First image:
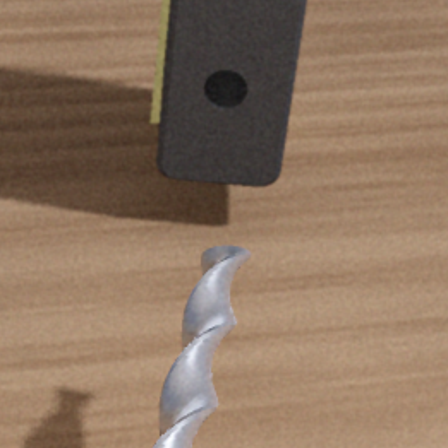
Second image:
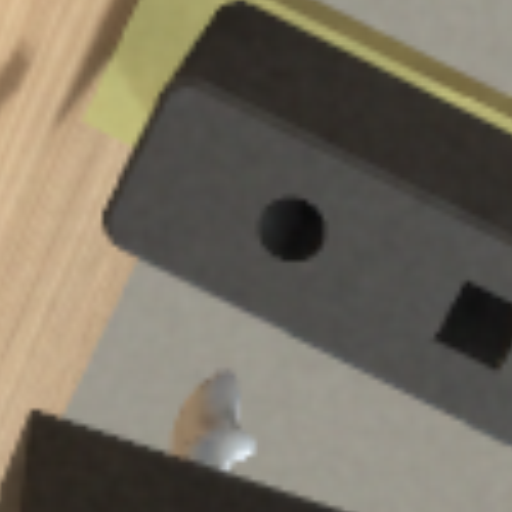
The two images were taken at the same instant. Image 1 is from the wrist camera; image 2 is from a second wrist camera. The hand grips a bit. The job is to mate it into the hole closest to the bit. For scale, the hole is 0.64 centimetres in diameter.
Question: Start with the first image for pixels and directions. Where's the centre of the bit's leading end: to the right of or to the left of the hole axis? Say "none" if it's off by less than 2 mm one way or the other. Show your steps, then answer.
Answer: Leading end at [226, 255], hole at [225, 89]
Gap along the axis ≈ 42.9 mm
Pushed straight in, it lands at [225, 89]
Its miss has a component of 0.1 px right
Scale that way ≈ 6.95 px/mm
Offset = 0.1 / 6.95 = 0.0 mm
=> none

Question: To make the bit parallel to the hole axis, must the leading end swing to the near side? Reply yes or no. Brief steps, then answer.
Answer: Leading end at [226, 255]
30 mm back along its center line: [188, 402]
If it were straight, that would be at [226, 417]
The difference has a component of 12.9 px to the near side
At about 7.45 px/mm, that's 12.9 / 7.45 = 1.7 mm
Its rear end leans asin(1.7 / 30) = 3° that way, so its leading end points to the far side
=> yes

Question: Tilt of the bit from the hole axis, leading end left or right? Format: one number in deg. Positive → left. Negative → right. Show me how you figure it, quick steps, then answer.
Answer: Leading end at [226, 255]
30 mm back along its center line: [188, 402]
If it were straight, that would be at [226, 417]
The difference has a component of 37.8 px left
At about 9.72 px/mm, that's 37.8 / 9.72 = 3.9 mm
Its rear end leans asin(3.9 / 30) = 7° that way, so its leading end points right
=> -7
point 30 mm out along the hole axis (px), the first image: [225, 199]
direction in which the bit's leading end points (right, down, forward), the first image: [0.20, -0.49, 0.85]
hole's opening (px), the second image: [291, 229]
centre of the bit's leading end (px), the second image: [220, 407]
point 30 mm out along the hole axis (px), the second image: [244, 346]
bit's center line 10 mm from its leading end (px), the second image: [211, 447]
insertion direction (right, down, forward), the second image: [0.20, -0.26, 0.94]
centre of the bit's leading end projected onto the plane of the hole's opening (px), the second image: [292, 230]
